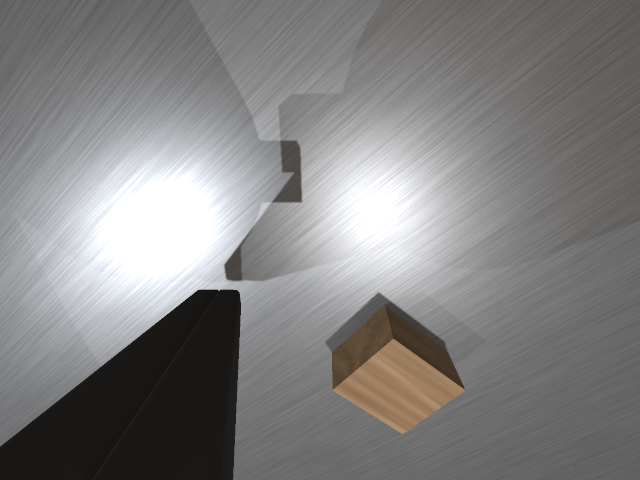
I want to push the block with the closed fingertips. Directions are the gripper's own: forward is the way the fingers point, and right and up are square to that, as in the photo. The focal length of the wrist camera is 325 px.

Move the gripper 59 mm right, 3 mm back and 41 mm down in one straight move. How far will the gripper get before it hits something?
About 39 mm
